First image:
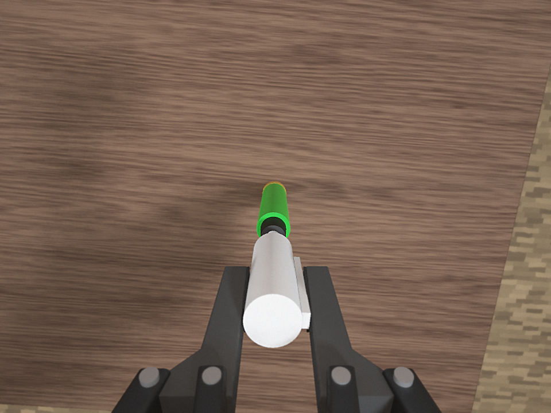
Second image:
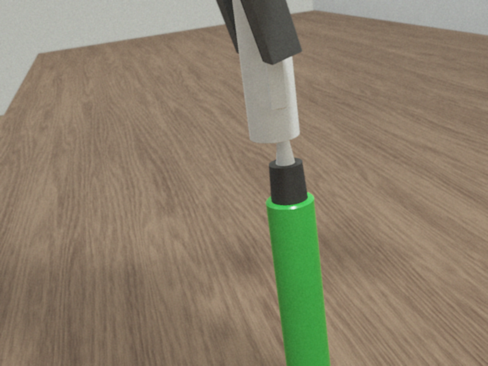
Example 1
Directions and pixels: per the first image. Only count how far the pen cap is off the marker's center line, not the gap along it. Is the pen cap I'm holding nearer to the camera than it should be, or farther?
It's farther than it should be.
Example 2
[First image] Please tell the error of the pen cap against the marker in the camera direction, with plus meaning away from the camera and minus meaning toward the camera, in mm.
+2.8 mm
